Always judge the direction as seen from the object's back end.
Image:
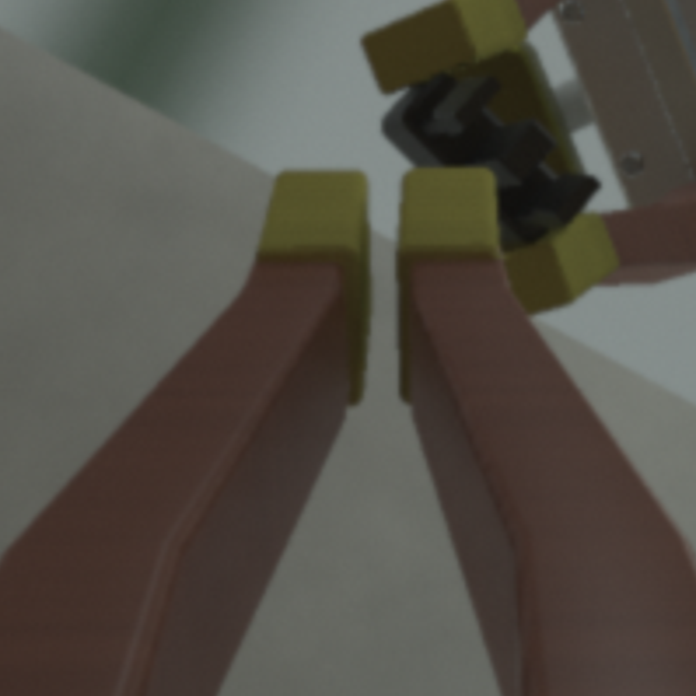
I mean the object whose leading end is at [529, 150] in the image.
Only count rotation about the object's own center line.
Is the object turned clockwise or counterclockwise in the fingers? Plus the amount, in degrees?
Clockwise, 25.1°
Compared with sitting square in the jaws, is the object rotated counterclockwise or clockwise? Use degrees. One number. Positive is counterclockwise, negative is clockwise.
-25.1
